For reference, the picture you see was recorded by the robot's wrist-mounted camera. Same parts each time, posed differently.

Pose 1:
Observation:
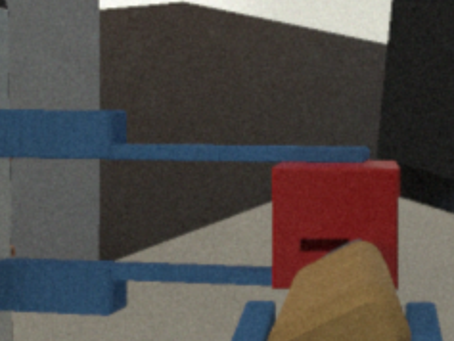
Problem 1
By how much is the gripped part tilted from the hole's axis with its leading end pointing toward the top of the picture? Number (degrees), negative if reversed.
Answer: -3
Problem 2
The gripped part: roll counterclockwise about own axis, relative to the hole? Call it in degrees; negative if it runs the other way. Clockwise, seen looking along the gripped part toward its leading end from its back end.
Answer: 27
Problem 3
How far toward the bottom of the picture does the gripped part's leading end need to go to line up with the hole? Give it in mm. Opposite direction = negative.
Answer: -0.4
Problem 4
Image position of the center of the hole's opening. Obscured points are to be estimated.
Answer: (324, 245)
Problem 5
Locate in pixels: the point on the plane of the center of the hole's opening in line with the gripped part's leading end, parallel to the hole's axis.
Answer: (342, 246)
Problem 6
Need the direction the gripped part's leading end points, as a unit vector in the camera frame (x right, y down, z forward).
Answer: [-0.01, 0.00, 1.00]

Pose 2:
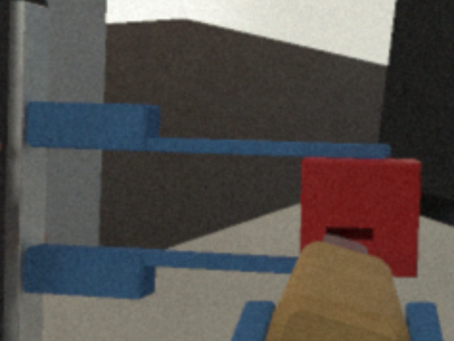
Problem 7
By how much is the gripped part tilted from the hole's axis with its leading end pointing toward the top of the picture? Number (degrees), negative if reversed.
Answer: 0
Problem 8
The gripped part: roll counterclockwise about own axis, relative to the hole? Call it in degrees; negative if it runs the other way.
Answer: -15
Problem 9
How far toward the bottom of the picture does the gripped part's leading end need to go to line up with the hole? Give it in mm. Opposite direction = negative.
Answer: 0.0
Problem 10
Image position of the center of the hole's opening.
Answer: (349, 233)
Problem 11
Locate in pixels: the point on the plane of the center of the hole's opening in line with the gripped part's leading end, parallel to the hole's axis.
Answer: (346, 233)
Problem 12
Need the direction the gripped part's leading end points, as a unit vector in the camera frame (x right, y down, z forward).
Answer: [-0.01, -0.01, 1.00]

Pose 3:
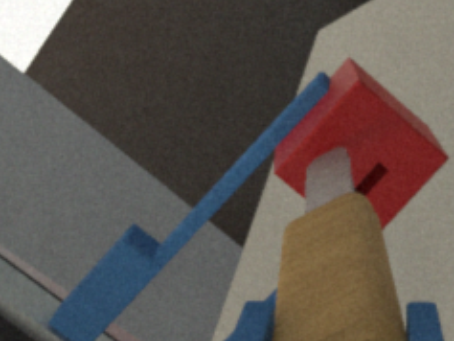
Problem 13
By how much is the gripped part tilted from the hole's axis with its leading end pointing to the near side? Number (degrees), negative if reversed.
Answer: -2
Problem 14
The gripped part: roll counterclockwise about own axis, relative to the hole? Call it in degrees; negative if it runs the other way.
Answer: -20
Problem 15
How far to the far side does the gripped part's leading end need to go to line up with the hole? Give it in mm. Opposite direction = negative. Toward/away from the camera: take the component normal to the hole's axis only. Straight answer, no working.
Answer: 11.4
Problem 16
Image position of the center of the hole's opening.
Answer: (367, 184)
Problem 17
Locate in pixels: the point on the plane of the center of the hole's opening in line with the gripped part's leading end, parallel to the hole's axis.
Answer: (326, 152)
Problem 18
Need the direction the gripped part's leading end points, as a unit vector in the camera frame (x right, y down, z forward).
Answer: [-0.05, -0.23, 0.97]
